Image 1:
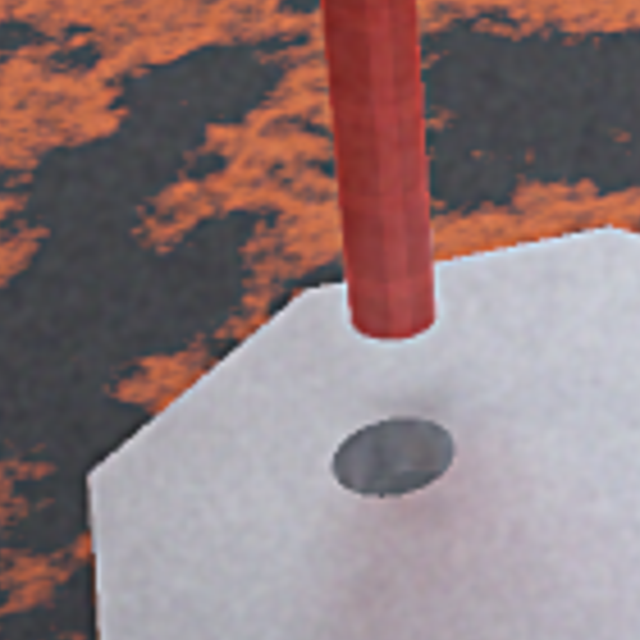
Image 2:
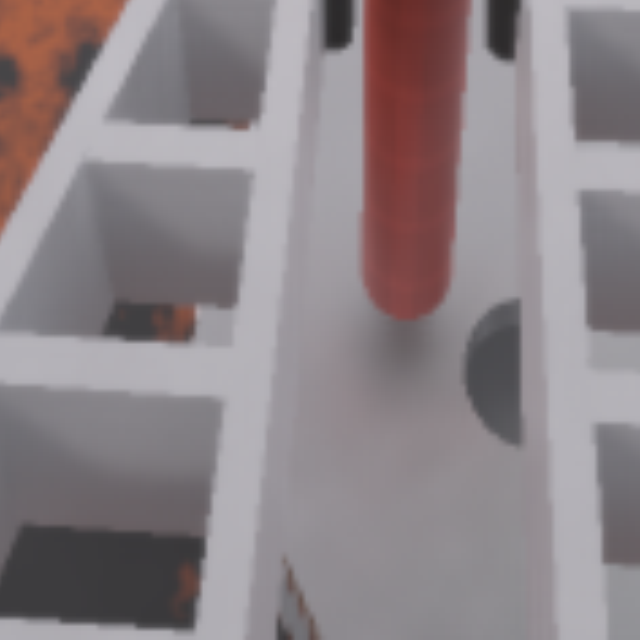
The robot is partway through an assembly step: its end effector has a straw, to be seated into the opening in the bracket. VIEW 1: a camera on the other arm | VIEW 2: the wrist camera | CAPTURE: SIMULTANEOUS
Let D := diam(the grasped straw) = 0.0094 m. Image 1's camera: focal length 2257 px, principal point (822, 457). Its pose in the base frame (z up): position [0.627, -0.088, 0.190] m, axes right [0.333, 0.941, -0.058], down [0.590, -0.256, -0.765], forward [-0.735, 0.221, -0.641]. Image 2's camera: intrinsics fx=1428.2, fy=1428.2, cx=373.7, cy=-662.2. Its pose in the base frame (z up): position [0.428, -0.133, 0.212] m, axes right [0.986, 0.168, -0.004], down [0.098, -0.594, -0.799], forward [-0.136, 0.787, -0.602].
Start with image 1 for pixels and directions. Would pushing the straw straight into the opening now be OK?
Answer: Not yet. Tilt the straw's back end 7° left, pivoting on its tip. Move the straw 3.3 mm left and 13.6 mm toward the camera. Then guide it straight in.
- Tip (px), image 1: (393, 316)
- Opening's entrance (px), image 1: (393, 456)
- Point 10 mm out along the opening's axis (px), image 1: (376, 383)
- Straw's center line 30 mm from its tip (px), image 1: (374, 70)
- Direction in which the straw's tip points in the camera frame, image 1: [-0.05, 0.79, 0.61]
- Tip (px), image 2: (406, 270)
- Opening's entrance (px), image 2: (527, 371)
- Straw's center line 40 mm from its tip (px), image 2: (416, 31)
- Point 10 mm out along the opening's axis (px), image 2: (533, 334)
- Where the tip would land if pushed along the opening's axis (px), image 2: (405, 302)
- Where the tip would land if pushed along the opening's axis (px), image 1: (406, 376)
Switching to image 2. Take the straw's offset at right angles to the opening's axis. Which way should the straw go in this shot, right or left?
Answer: It should go right.
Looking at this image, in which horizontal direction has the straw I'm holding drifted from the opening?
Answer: To the left.
